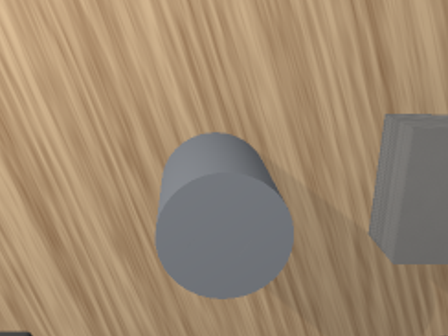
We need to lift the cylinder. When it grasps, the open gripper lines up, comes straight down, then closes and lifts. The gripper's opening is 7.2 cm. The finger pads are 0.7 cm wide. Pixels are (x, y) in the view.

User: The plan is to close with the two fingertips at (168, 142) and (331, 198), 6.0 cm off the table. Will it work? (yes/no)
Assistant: no
